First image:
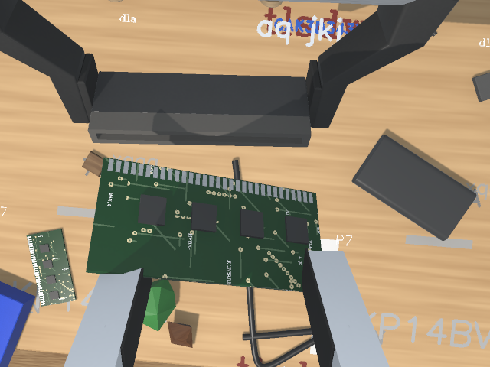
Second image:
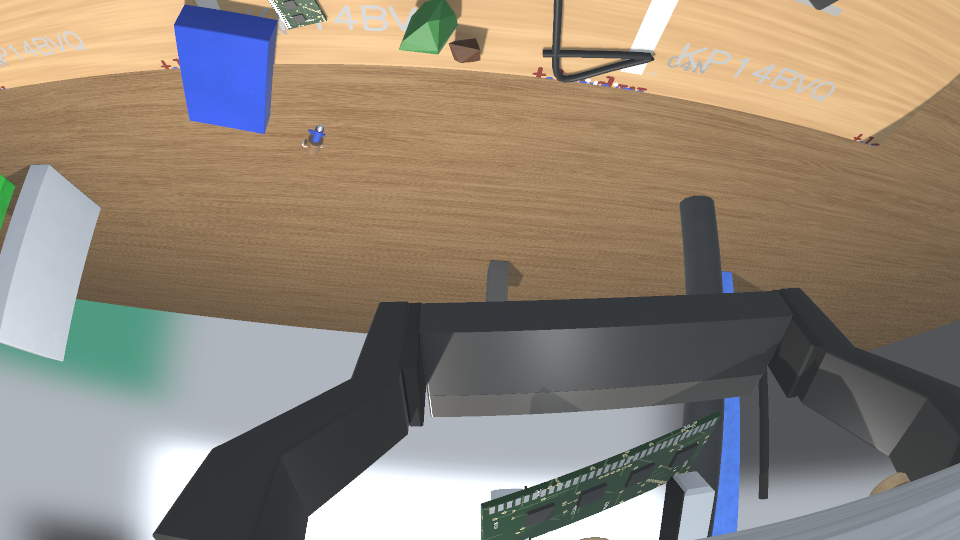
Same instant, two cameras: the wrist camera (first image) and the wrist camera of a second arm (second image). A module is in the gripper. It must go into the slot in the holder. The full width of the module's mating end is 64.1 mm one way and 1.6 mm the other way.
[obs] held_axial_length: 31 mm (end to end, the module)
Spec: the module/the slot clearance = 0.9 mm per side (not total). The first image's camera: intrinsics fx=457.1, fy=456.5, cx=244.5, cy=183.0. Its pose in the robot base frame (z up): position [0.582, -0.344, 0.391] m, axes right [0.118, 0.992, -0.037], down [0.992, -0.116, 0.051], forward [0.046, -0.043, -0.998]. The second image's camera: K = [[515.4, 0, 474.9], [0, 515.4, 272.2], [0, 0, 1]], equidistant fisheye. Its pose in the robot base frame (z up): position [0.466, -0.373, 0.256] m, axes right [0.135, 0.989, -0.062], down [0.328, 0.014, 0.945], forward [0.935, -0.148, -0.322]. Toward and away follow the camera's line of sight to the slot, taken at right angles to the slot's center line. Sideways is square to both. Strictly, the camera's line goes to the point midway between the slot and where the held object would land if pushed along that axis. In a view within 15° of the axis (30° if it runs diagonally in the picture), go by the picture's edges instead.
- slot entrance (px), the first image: (201, 138)
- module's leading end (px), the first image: (217, 177)
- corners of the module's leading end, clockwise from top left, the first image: (108, 157), (312, 191), (310, 194), (107, 160)
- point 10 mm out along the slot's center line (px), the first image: (200, 165)
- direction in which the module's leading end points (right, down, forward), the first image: [-0.01, -0.88, 0.47]
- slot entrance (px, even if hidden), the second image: (600, 395)
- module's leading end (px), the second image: (614, 458)
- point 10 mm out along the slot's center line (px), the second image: (593, 423)
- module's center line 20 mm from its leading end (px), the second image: (599, 495)
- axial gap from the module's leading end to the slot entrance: 17 mm
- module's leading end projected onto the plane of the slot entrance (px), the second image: (630, 415)
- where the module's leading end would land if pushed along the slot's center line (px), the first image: (218, 128)
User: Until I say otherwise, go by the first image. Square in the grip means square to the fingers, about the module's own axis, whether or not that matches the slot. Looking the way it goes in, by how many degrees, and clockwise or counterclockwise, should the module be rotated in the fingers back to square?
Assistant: It should be rotated 18° counterclockwise back to square.
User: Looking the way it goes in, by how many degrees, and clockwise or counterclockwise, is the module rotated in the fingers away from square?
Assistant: It's rotated 18° clockwise away from square.
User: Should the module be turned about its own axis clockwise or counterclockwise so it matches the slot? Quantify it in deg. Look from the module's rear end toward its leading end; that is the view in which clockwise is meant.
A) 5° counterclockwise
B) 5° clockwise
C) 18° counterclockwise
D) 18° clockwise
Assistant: C
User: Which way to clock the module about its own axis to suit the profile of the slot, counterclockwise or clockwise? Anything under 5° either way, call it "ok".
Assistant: counterclockwise
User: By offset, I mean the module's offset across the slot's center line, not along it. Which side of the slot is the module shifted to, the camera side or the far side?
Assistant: The camera side, 6 mm.
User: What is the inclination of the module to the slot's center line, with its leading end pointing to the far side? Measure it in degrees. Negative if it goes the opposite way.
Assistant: -1
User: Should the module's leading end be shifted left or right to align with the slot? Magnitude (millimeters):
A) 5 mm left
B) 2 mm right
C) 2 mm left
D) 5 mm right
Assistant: A
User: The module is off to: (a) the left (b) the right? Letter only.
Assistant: b
